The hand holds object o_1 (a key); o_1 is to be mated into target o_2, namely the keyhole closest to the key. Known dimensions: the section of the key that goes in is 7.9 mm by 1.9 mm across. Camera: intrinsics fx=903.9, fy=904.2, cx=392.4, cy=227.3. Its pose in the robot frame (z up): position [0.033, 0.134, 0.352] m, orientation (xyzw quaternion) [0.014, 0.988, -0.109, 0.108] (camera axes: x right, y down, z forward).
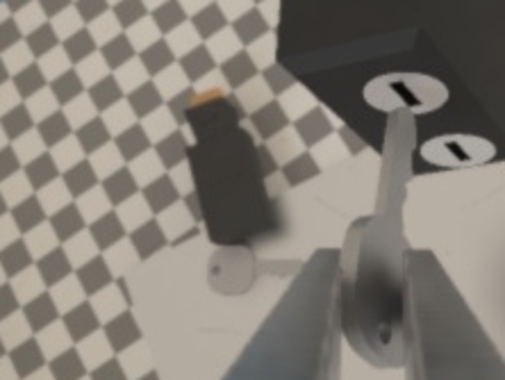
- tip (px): (405, 110)
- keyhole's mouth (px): (405, 94)
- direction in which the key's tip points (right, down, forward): [0.12, -0.87, 0.47]
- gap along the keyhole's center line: 3 mm
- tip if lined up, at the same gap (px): (405, 109)
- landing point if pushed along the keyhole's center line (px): (406, 94)

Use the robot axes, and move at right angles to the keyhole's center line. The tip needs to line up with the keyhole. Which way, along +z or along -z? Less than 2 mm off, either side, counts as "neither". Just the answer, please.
neither

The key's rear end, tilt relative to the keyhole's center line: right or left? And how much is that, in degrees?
left, 5°

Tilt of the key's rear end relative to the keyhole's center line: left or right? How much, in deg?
left, 5°

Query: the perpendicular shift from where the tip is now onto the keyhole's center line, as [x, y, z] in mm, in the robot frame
[0.1, 0.0, 0.2]

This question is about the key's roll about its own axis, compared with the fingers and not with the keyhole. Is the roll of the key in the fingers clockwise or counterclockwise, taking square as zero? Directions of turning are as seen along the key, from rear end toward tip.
counterclockwise

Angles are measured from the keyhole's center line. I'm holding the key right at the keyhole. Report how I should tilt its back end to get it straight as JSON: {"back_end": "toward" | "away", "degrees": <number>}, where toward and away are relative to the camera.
{"back_end": "away", "degrees": 8}

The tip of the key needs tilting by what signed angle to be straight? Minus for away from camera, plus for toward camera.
+8°

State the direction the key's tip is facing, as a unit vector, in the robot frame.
[-0.06, -0.96, -0.29]

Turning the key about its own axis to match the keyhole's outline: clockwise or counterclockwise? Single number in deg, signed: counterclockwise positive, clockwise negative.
0

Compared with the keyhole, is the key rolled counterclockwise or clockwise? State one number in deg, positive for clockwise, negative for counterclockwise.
0
